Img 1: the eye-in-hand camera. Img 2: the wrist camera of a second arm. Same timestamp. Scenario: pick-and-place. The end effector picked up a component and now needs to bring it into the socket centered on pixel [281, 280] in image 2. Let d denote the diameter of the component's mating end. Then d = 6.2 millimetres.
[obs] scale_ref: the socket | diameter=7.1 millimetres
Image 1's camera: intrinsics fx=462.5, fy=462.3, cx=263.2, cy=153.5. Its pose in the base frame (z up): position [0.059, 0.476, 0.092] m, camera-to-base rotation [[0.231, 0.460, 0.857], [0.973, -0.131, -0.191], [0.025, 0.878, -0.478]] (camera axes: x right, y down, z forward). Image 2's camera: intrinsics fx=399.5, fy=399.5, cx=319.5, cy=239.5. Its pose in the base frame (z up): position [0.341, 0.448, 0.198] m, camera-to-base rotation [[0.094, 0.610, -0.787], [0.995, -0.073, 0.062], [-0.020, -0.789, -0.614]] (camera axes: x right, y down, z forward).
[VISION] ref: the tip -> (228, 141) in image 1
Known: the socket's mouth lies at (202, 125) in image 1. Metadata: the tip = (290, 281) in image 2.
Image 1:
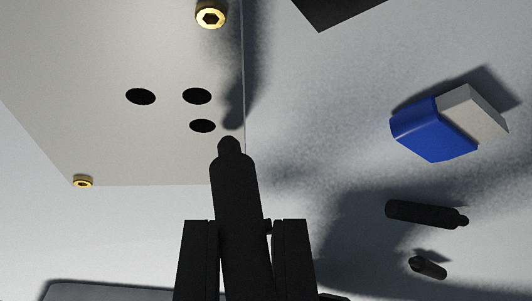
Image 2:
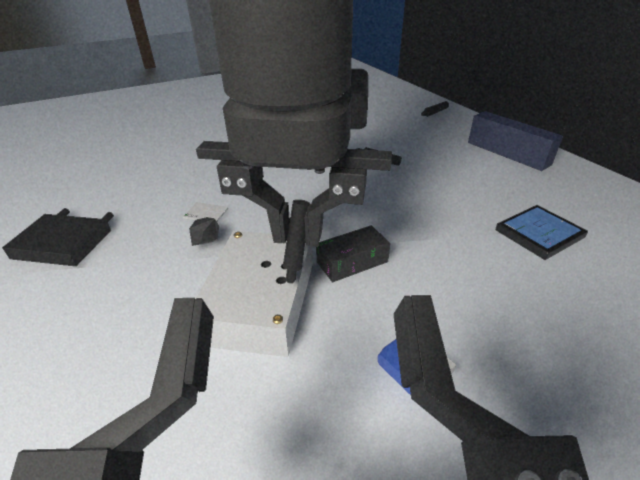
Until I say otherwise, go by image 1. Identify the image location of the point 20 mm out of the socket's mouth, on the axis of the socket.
(199, 194)

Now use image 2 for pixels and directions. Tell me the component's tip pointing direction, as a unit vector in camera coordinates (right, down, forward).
[-0.15, 0.92, 0.37]

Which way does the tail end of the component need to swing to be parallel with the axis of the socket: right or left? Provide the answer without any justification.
Left

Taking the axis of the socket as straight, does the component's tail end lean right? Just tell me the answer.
Yes

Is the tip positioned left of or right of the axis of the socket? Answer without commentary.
Right

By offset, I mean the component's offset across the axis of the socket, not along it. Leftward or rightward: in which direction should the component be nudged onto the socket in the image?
Leftward

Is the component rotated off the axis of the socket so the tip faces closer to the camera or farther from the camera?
Closer

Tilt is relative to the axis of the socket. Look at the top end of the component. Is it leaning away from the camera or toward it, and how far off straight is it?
Away from the camera, 14.4 degrees

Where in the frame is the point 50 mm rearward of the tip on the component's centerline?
(301, 204)

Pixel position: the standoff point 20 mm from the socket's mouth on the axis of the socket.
(278, 255)

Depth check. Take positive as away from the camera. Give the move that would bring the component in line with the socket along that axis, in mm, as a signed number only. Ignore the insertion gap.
+5.3

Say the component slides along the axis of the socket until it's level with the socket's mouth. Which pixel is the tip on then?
(290, 285)

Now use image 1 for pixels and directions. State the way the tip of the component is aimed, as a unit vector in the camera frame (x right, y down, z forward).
[-0.15, -0.69, 0.71]

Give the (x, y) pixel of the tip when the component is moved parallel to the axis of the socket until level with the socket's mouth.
(228, 132)

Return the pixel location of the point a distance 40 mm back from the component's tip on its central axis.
(246, 269)

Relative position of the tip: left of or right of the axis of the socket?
Right

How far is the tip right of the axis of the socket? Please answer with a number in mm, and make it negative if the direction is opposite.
7.0

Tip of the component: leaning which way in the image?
Left

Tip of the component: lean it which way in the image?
Right
